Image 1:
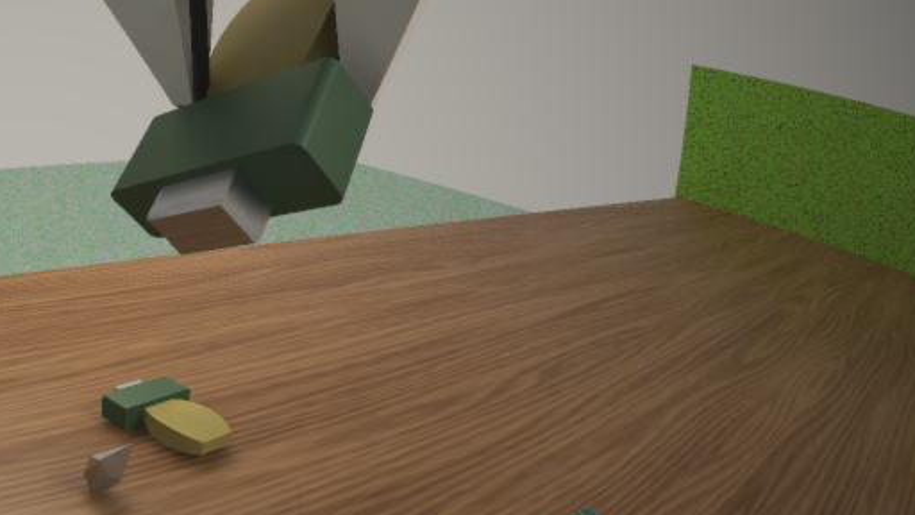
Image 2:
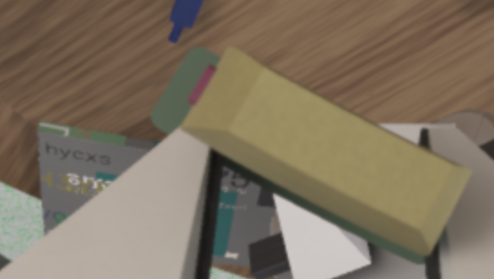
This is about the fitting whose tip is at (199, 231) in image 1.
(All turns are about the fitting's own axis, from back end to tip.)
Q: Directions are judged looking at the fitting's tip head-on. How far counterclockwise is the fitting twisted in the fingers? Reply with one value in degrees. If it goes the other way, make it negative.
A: 27.0
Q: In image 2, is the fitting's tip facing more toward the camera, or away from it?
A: away
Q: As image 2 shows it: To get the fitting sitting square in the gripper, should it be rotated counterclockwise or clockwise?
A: counterclockwise
